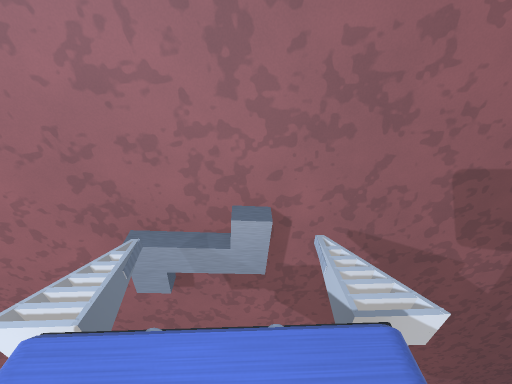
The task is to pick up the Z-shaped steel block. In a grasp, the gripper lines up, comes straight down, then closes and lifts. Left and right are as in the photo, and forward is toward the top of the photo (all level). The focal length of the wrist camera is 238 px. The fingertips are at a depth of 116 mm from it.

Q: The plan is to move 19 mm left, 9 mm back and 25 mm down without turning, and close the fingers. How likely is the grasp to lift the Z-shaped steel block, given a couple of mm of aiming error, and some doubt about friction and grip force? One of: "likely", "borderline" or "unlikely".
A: borderline

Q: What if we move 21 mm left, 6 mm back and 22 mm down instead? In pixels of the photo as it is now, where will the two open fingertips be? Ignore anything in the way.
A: (121, 222) and (268, 219)

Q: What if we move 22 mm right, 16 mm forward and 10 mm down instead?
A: (186, 203) and (358, 201)

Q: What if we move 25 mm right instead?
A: (193, 241) and (364, 237)

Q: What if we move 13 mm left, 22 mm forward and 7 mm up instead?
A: (88, 217) and (294, 213)
